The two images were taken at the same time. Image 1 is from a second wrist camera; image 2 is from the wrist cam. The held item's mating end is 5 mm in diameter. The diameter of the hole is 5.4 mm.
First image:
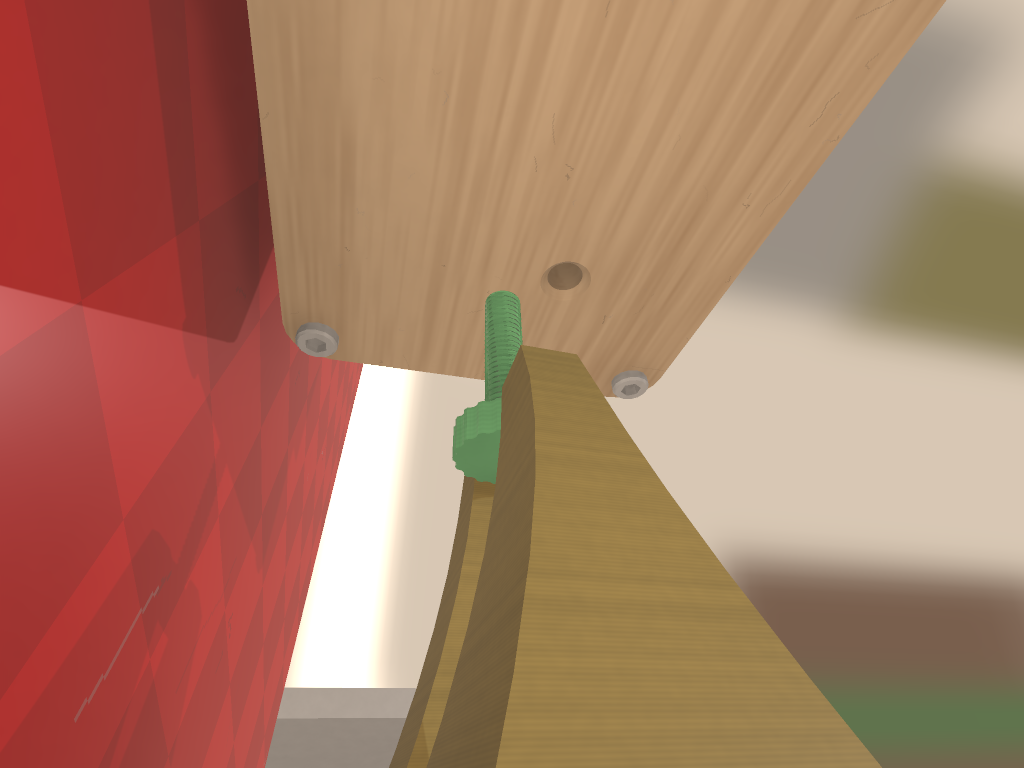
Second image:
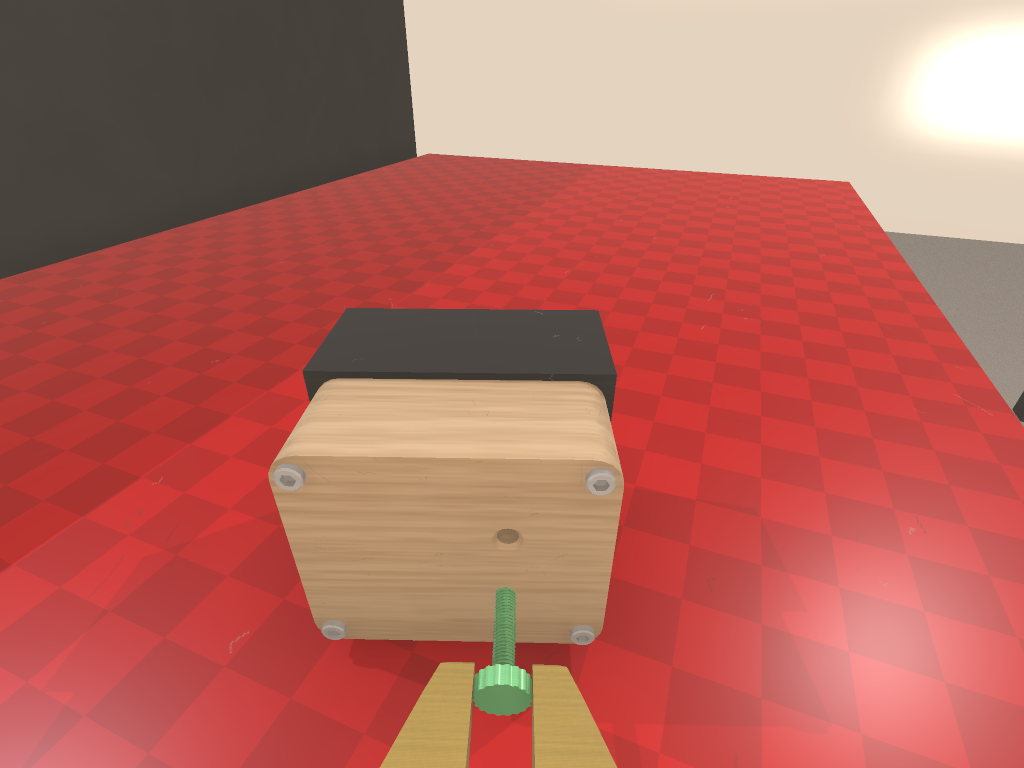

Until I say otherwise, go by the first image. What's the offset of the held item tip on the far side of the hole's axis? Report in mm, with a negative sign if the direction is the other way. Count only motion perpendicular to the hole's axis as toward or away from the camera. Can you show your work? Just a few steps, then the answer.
The first image: leading end at (502,302), hole at (565,281)
The second image: leading end at (505,593), hole at (507,539)
Let g be the gap along the axis, d the offset away from the first image's camera, and s the offset to the right in the first image
s ≈ -9.4 mm
In the first image it looks 1.4 mm out along the axis: 0.66 g + 0.75 d + 0.06 s = 1.4
In the second image it looks 12.3 mm out along the axis: 0.75 g - 0.25 d - 0.62 s = 12.3
Solving: g = 7.3 mm, d = -3.8 mm
Answer: -3.8
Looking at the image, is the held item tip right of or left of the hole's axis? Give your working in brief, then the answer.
Leading end at (502,302), hole at (565,281)
Gap along the axis ≈ 7.4 mm
Pushed straight in, it lands at (501,268)
Its miss has a component of 62.7 px left
Scale that way ≈ 6.66 px/mm
Offset = 62.7 / 6.66 = 9.4 mm
Answer: left
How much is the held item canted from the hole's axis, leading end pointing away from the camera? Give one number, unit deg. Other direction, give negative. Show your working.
If it were straight, the held item would be seen about 43° from end-on
It's seen about 43° from end-on
Its back end leans 43 - 43 = 0°
Answer: 0
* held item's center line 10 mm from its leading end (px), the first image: (504,357)
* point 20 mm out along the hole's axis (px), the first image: (580,384)
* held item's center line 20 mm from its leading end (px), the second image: (503,676)
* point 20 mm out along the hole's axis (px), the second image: (505,613)
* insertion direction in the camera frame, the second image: [0.02, -0.53, 0.85]
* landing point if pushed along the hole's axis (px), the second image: (506,567)
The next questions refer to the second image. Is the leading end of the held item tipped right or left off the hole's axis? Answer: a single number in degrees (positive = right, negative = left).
0
